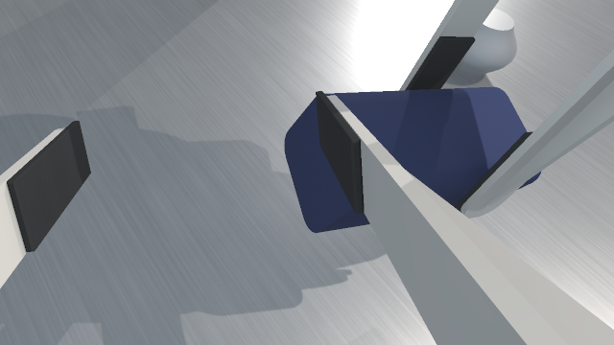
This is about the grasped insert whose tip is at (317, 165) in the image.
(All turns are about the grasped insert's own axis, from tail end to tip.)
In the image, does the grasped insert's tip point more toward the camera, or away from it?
toward

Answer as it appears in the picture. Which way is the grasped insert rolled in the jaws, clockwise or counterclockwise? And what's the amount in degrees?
14.6 deg clockwise
